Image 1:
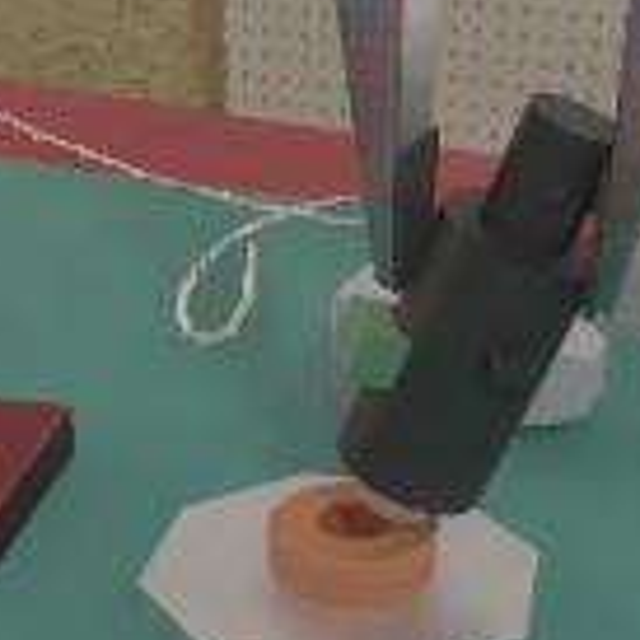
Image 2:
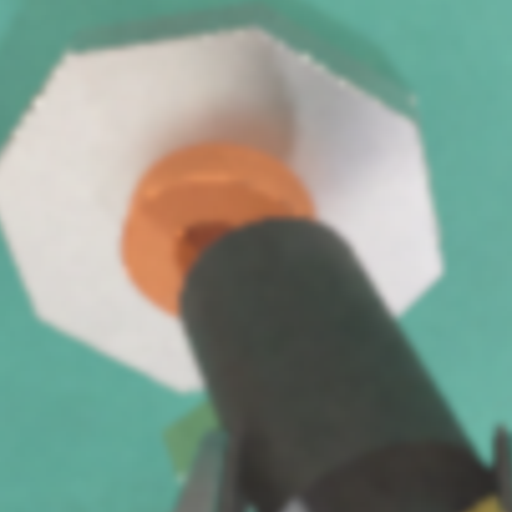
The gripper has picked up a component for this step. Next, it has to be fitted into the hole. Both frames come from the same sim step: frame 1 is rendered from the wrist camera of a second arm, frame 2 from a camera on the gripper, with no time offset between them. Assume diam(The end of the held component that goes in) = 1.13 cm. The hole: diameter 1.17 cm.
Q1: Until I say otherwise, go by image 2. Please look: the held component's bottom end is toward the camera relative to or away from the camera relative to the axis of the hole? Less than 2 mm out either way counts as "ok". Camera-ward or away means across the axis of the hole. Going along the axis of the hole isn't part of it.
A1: toward

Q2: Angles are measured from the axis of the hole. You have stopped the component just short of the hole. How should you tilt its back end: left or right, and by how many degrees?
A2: Left, 19°

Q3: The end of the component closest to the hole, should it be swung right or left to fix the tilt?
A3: It should be swung right.

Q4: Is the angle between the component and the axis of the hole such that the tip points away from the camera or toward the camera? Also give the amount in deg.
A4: away, 5 degrees

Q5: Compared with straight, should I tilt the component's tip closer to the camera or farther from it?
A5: Closer to the camera.

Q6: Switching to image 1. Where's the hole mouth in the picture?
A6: [353, 519]

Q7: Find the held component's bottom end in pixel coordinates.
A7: [392, 501]

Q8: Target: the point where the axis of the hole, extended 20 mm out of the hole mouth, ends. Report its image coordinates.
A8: [357, 403]

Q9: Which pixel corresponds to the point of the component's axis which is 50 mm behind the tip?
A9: [529, 219]

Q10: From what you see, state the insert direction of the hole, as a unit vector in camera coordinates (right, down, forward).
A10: [0.01, 0.88, 0.48]

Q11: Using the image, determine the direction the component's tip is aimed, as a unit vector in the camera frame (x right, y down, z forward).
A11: [-0.32, 0.77, 0.56]

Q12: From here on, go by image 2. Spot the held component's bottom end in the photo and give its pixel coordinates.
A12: [255, 262]

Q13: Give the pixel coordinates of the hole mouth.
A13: [216, 258]

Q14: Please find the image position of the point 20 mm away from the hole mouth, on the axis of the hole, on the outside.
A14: [200, 359]

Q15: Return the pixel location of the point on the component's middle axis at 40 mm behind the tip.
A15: [358, 472]

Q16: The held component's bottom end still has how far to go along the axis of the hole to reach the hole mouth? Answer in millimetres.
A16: 3.5 mm

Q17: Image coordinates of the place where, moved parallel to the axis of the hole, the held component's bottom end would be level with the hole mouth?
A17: [257, 246]

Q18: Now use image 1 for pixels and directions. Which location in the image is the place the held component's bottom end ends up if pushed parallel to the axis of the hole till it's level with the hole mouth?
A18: [391, 521]
